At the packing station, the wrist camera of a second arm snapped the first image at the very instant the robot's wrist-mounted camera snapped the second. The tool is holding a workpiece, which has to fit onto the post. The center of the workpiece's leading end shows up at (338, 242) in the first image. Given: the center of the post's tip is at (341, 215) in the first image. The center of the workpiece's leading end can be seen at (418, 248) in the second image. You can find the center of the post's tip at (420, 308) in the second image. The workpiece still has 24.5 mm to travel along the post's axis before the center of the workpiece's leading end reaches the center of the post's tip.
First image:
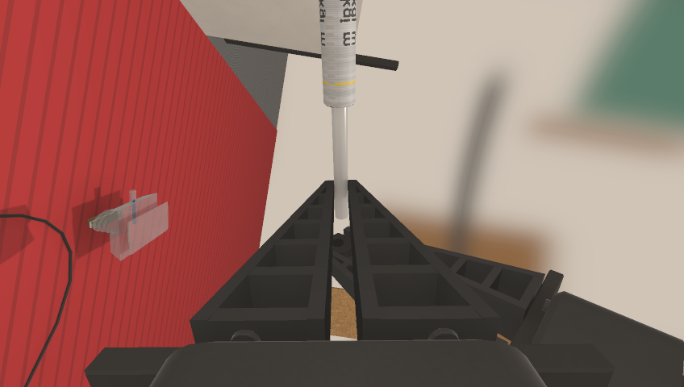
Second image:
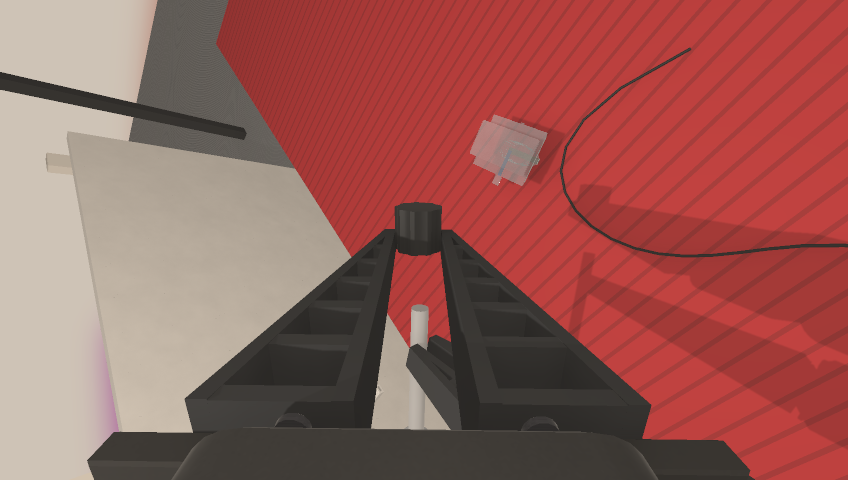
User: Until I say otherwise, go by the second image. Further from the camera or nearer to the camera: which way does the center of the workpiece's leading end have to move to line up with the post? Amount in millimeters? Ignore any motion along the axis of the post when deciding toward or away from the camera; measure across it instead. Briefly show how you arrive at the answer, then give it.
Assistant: The second image: leading end at (418, 248), post at (420, 308)
The first image: leading end at (338, 242), post at (341, 215)
Let g be the gap along the axis, d the offset away from the second image's camera, and s the offset to the right in the second image
s ≈ -1.4 mm
In the second image it looks 24.3 mm out along the axis: 0.91 g + 0.41 d = 24.3
In the first image it looks 16.9 mm out along the axis: 0.8 g - 0.42 d + 0.44 s = 16.9
Solving: g = 24.5 mm, d = 4.9 mm
Answer: 4.9 mm nearer
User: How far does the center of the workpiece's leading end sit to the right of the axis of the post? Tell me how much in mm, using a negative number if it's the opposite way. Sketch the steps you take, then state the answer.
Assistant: Leading end at (418, 248), post at (420, 308)
Gap along the axis ≈ 24.5 mm
Pushed straight on, it lands at (416, 303)
Its miss has a component of 3.4 px to the left
Scale that way ≈ 2.34 px/mm
Offset = 3.4 / 2.34 = 1.5 mm
Answer: -1.5
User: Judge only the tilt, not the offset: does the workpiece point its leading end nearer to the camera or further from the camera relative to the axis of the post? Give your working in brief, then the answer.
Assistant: If it were straight, the workpiece would be seen about 75° from end-on
It's seen about 72° from end-on
Its back end leans 75 - 72 = 3° nearer to the camera, so its leading end points further from the camera
Answer: further
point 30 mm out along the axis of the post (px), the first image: (342, 253)
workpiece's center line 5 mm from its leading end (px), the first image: (338, 248)
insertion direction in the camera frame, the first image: [-0.03, -0.83, -0.55]
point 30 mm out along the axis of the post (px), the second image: (422, 238)
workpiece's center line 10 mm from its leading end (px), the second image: (418, 225)
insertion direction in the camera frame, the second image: [-0.03, 0.97, 0.25]
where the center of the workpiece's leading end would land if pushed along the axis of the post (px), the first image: (337, 211)
